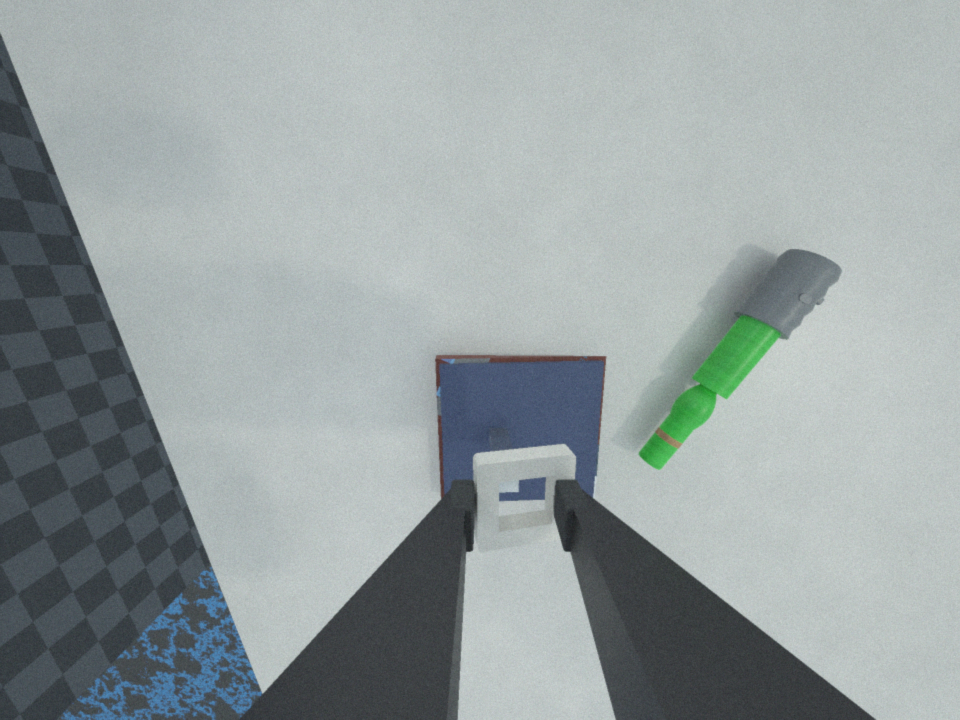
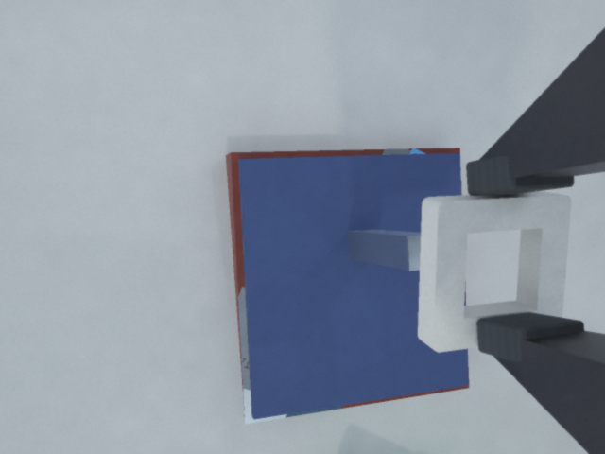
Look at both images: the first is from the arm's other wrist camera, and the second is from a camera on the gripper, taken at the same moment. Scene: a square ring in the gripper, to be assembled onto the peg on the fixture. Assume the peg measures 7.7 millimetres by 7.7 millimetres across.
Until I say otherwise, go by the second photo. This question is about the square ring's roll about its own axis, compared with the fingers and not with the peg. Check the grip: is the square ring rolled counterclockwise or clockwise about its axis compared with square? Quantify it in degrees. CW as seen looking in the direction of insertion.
0 deg
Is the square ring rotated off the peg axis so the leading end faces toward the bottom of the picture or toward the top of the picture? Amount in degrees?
9 deg up
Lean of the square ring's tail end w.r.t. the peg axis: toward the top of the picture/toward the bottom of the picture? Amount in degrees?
9 deg down
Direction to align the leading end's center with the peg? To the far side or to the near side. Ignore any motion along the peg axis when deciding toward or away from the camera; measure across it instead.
Near side
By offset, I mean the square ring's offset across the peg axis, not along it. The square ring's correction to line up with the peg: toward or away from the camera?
Toward
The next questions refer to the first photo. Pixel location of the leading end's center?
(519, 490)
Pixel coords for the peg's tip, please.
(507, 482)
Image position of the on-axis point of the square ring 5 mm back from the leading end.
(524, 500)
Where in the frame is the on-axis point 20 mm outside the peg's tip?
(515, 521)
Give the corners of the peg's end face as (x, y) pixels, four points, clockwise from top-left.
(496, 472), (518, 472), (518, 491), (496, 492)
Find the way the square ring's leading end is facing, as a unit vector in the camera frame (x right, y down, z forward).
[-0.19, -0.26, 0.95]
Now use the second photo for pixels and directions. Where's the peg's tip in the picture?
(424, 252)
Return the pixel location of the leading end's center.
(483, 264)
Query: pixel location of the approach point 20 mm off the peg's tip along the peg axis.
(476, 259)
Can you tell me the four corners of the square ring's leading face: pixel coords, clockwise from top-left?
(421, 196), (549, 190), (539, 325), (416, 340)
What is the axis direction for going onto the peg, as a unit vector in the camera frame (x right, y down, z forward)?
[-0.29, -0.02, 0.96]
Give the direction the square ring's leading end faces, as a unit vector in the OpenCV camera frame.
[-0.28, -0.17, 0.94]
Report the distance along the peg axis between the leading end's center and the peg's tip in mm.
13.5 mm
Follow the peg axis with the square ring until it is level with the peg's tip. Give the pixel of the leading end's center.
(448, 259)
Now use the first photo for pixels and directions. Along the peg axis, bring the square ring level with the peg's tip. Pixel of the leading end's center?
(514, 466)
